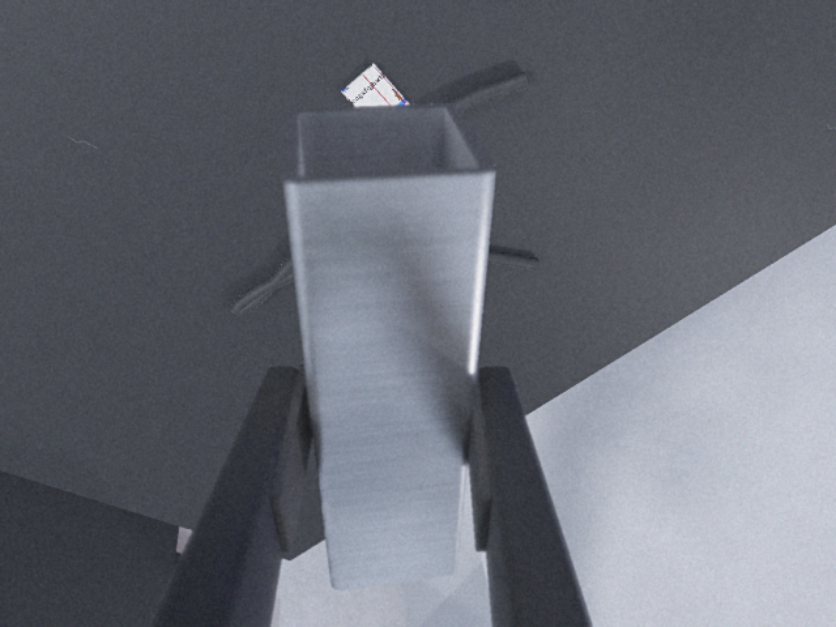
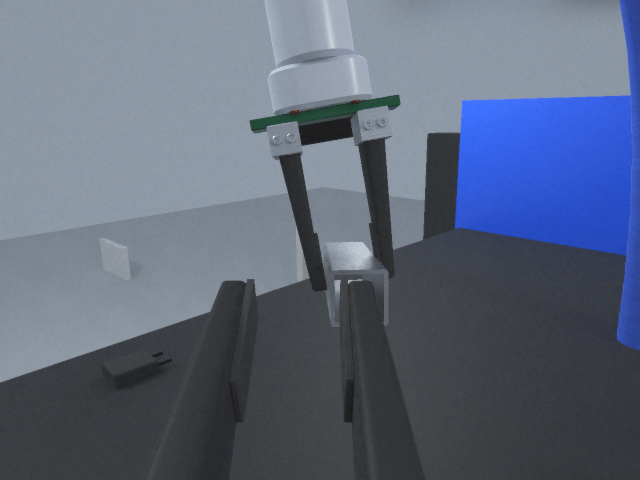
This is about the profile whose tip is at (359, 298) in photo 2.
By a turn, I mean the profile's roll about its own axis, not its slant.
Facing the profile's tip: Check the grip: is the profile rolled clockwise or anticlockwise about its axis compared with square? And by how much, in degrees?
9° clockwise
